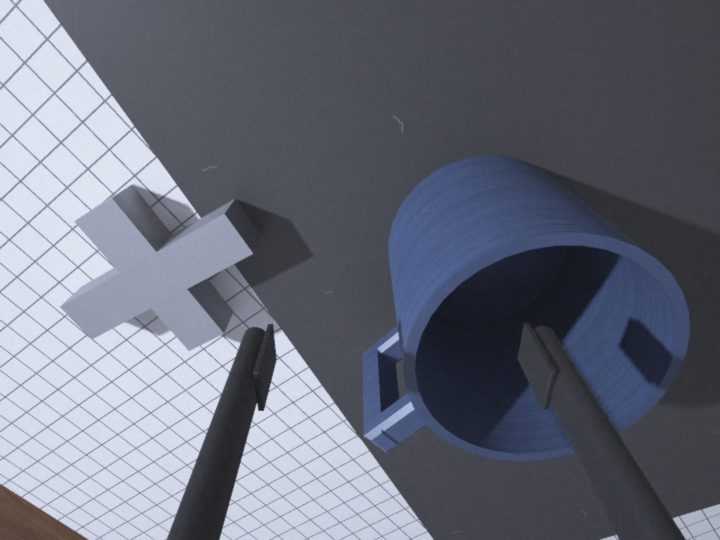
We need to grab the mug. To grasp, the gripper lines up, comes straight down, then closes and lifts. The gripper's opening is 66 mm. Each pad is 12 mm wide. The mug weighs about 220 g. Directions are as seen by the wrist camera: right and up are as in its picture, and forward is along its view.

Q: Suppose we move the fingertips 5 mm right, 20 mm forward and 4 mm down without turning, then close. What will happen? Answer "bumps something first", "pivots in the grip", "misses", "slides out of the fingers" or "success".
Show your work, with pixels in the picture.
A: Open fingertips: (302, 344) and (514, 344)
Their height above the table: 75 mm
Way in: clear.
The fingers overlap it by 8 mm from their tips.
Width at the pads: 4 mm
Once gripped, the pads press on it head-on.
Weight: about 220 g
Center of mass: (488, 292), 36 mm horizontally from the middle of where it's gripped
The pads can hold that.
Answer: success

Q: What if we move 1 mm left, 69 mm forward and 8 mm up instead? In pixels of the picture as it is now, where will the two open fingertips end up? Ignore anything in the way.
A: (302, 297) and (461, 296)

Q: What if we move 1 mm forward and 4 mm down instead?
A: (275, 355) and (519, 354)

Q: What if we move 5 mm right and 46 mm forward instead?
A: (310, 322) and (490, 322)

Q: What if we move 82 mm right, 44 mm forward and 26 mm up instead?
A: (523, 251) and (705, 251)

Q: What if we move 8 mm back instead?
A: (269, 346) and (530, 345)

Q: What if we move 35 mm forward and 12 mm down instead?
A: (293, 362) and (486, 361)

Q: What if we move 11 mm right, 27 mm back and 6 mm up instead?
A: (302, 334) and (613, 333)

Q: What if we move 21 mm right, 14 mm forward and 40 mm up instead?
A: (352, 199) and (573, 199)
